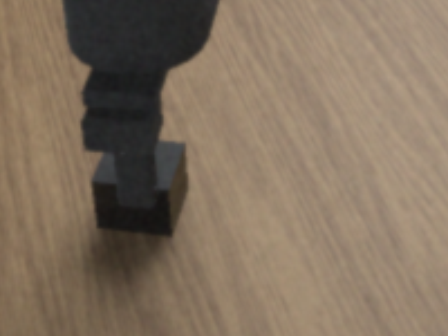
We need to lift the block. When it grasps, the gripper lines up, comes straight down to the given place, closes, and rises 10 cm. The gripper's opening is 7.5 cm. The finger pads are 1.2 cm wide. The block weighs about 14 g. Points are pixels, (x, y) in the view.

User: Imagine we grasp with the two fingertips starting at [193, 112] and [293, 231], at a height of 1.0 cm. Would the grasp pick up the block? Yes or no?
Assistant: No
